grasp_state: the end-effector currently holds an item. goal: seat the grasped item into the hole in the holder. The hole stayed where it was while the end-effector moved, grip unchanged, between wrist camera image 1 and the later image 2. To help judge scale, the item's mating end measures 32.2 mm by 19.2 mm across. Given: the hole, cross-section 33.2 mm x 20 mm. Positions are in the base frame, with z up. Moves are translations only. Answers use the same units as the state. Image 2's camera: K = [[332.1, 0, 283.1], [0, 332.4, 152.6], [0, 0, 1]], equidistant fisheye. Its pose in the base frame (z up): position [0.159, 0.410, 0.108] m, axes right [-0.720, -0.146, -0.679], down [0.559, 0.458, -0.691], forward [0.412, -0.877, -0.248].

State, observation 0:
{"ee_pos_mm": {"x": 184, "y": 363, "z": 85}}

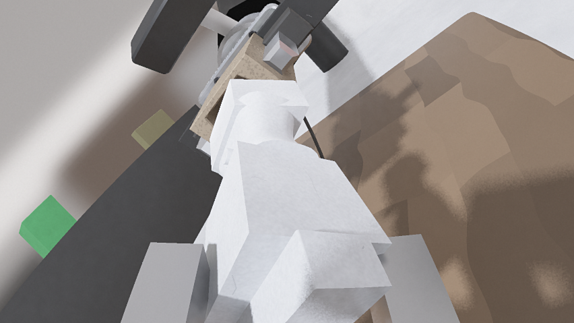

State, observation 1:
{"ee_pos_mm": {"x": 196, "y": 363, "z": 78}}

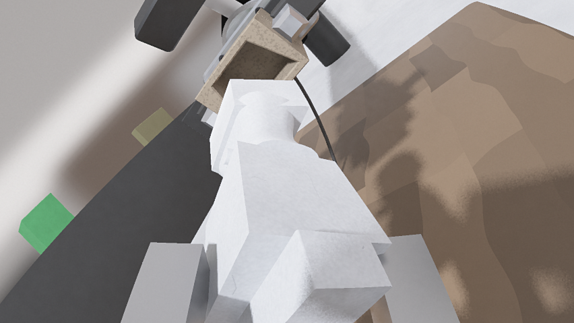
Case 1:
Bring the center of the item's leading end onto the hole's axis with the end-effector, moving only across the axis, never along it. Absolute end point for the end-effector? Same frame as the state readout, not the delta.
{"x": 193, "y": 363, "z": 81}

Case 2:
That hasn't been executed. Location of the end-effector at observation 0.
{"x": 184, "y": 363, "z": 85}
